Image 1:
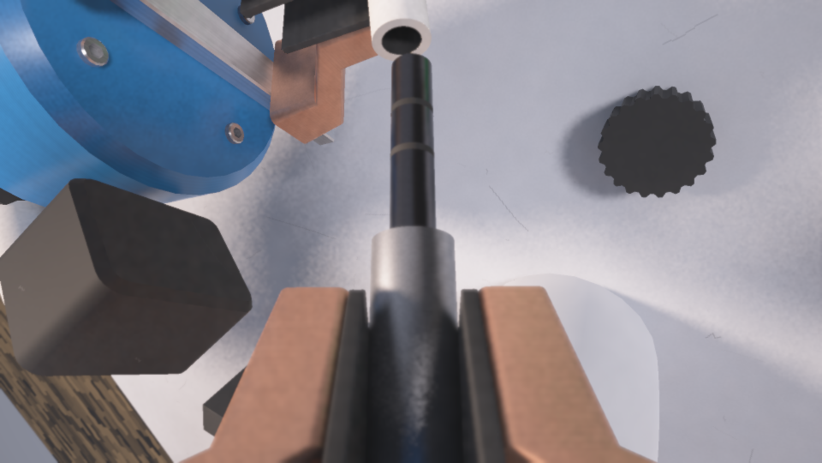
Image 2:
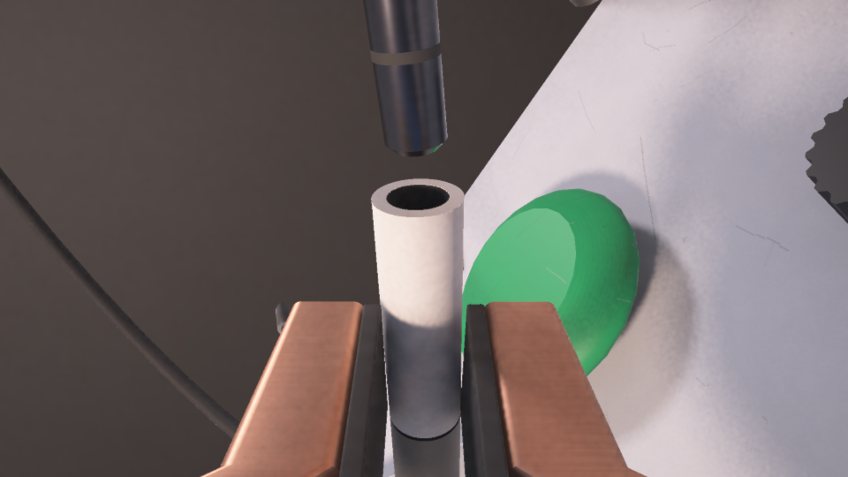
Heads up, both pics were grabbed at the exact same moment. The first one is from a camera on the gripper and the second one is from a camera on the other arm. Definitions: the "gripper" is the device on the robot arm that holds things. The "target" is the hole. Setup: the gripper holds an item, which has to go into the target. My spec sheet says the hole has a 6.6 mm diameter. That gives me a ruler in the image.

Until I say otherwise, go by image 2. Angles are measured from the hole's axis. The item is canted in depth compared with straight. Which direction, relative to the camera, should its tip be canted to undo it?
Toward the camera

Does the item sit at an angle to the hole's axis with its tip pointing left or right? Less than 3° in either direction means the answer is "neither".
Right

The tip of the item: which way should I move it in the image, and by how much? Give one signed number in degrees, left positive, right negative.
4.3°

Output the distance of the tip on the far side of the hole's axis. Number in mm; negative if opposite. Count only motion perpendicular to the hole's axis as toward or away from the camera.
1.2
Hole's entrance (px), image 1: (401, 40)
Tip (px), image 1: (411, 63)
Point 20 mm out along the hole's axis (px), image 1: (414, 150)
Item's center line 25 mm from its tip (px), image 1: (412, 208)
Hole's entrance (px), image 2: (417, 197)
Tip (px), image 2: (416, 147)
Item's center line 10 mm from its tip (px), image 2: (405, 44)
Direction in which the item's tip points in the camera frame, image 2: [0.10, 0.83, 0.54]
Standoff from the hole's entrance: 4.9 mm
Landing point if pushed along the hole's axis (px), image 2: (418, 192)
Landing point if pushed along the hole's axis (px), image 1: (408, 38)

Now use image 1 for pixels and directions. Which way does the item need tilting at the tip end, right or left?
Left

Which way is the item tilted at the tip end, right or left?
Right
